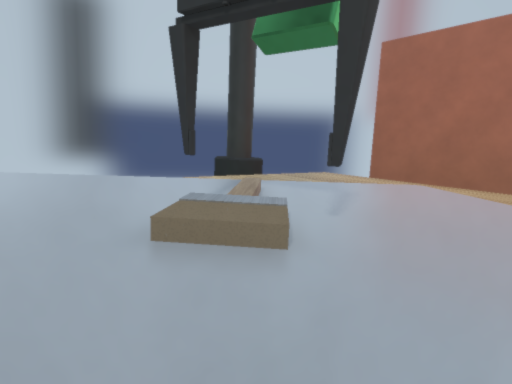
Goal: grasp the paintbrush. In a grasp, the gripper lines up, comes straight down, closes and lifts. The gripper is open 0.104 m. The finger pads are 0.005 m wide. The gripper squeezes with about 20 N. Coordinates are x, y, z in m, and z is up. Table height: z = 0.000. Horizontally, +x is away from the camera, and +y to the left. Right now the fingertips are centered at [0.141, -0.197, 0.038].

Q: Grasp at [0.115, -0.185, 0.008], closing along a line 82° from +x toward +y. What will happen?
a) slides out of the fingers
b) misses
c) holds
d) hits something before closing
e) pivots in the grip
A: c
